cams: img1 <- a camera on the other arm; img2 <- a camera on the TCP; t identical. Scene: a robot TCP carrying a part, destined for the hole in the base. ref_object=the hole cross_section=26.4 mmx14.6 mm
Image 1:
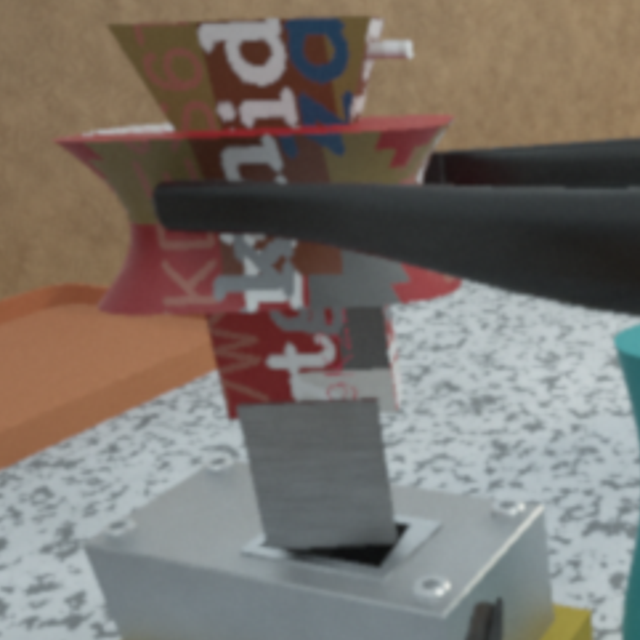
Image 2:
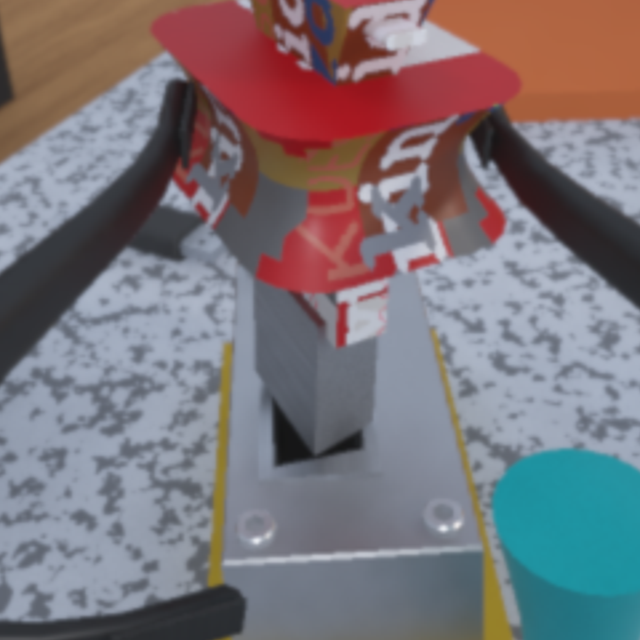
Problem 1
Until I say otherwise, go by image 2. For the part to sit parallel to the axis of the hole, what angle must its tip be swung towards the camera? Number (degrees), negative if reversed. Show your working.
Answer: Tip at (314, 402)
50 mm back along its center line: (320, 167)
If it were straight, that would be at (295, 168)
The difference has a component of 0.5 px towards the camera
At about 2.86 px/mm, that's 0.5 / 2.86 = 0.2 mm
Its top leans asin(0.2 / 50) = 0° that way
Answer: 0

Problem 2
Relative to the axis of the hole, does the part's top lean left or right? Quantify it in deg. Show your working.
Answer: Tip at (314, 402)
50 mm back along its center line: (320, 167)
If it were straight, that would be at (295, 168)
The difference has a component of 24.8 px right
At about 5.96 px/mm, that's 24.8 / 5.96 = 4.2 mm
Its top leans asin(4.2 / 50) = 5° that way, so its tip points left
Answer: 5 degrees right

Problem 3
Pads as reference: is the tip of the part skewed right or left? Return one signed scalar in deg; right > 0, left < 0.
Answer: 0

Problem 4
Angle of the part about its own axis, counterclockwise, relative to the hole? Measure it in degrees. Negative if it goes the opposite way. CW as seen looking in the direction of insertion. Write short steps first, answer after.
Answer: Across its tip, its midline runs from (284, 412) to (344, 392)
Matched to the hole, that would run from (280, 402) to (348, 402)
So it's rolled about 26° counterclockwise
Answer: 26

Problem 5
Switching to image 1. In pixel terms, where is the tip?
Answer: (338, 531)

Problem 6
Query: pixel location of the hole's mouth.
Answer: (341, 536)

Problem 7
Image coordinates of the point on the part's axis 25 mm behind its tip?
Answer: (317, 408)

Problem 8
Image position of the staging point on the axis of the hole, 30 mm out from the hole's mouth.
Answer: (307, 391)

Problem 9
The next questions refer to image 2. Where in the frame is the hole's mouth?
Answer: (315, 407)

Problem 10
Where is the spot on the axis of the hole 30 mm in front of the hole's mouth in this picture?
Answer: (305, 274)

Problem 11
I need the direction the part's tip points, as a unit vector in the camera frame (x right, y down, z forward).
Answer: [0.00, 0.92, 0.40]

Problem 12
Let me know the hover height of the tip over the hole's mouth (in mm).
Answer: 1.0

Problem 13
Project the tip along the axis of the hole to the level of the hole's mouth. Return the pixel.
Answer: (315, 406)

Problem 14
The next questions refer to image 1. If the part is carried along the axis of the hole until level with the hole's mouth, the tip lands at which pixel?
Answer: (339, 536)

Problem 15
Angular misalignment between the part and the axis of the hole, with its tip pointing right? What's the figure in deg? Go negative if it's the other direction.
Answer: -3

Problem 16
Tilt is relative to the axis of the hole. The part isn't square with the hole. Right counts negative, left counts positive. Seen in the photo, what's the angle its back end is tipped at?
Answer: -3°
